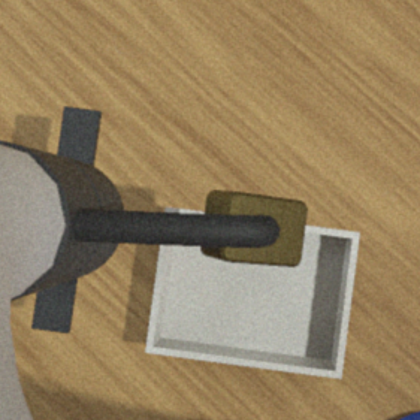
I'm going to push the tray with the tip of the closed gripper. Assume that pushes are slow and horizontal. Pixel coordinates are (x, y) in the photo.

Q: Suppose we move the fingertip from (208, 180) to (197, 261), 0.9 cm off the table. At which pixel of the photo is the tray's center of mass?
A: (254, 288)

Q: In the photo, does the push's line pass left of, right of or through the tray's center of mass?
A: Left of it

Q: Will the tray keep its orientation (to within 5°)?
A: No.
